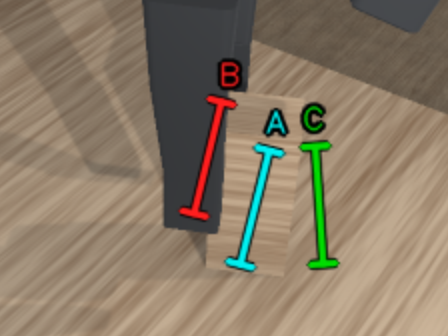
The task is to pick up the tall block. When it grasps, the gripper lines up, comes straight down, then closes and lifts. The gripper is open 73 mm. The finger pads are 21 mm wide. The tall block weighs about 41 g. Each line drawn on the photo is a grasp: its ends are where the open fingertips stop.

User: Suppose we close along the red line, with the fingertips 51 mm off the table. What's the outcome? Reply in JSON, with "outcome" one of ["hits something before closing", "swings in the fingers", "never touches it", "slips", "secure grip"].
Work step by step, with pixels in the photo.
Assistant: Open fingertips: [194, 213] and [221, 101]
Way in: clear.
The fingers overlap it by 25 mm from their tips.
Width at the pads: 26 mm
Once gripped, the pads press on it head-on.
Weight: about 41 g
Center of mass: [253, 186], 15 mm horizontally from the middle of where it's gripped
The pads can hold that.
Answer: {"outcome": "secure grip"}
